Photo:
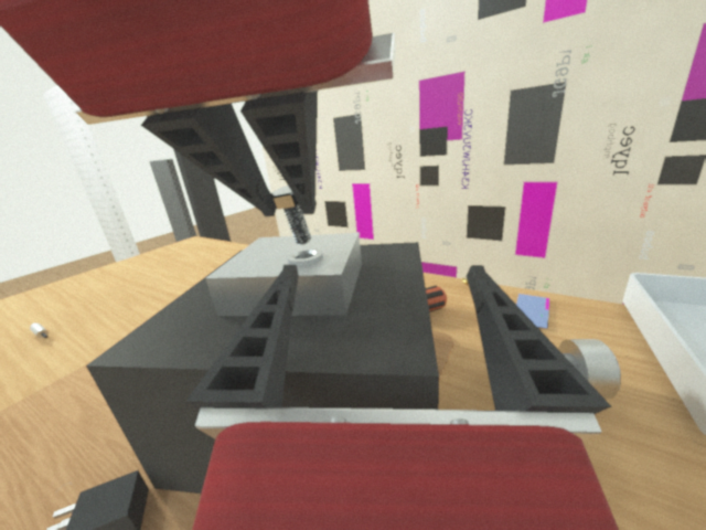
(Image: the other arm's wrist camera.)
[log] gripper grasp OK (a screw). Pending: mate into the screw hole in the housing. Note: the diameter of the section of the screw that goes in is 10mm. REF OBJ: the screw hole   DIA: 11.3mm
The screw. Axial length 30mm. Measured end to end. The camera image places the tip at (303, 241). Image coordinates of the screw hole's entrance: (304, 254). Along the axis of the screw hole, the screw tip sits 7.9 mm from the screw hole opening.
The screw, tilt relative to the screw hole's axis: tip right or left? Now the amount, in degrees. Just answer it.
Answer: 8.9 degrees right
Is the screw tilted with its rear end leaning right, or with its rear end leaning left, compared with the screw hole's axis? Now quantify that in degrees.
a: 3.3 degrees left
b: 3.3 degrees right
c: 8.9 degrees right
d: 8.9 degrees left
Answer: d
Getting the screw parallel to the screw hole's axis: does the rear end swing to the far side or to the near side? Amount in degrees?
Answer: 7.3 degrees to the far side
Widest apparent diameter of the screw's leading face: 17 px
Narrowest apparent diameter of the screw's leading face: 7 px
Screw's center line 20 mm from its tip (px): (292, 208)
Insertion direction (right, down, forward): [0.10, 0.91, 0.40]
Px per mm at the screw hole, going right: 1.8
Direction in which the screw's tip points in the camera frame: [0.22, 0.82, 0.52]
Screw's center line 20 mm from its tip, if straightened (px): (297, 205)
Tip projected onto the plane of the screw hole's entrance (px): (305, 254)
